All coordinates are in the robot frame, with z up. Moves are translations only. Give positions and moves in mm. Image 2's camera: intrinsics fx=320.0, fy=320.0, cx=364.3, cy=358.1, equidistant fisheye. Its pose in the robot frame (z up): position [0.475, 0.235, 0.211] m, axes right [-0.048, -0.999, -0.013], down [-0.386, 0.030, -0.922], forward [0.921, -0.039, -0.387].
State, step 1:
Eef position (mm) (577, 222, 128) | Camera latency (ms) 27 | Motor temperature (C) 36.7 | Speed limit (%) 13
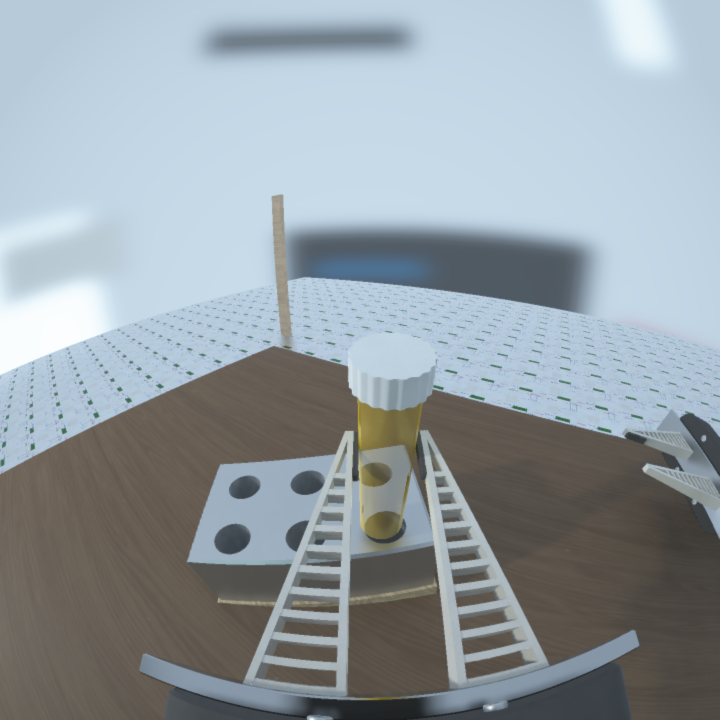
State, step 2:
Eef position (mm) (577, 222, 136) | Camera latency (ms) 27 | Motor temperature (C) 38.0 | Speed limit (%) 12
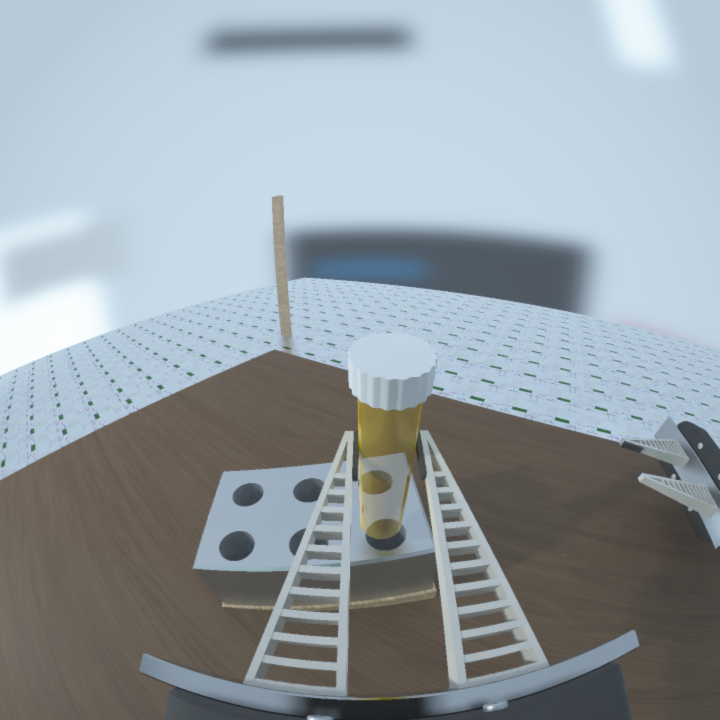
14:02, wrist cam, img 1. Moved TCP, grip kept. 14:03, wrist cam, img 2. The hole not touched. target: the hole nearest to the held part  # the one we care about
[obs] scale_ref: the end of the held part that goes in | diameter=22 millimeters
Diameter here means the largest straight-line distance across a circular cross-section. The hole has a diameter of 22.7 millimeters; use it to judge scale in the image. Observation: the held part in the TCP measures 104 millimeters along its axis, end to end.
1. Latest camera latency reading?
27 ms

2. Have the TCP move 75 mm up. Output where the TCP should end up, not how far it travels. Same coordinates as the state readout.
(577, 222, 211)

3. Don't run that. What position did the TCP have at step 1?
(577, 222, 128)

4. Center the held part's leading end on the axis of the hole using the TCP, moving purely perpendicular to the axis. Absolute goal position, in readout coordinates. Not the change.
(577, 220, 136)
